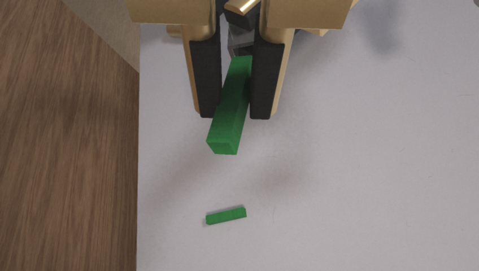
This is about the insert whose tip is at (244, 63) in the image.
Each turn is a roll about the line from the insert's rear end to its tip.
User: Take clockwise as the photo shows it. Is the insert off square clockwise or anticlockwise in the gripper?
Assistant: Anticlockwise

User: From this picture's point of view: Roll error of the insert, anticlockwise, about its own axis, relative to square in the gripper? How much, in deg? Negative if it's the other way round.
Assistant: 19

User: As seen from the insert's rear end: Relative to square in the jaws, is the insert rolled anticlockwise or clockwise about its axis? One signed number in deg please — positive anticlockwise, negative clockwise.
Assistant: 19
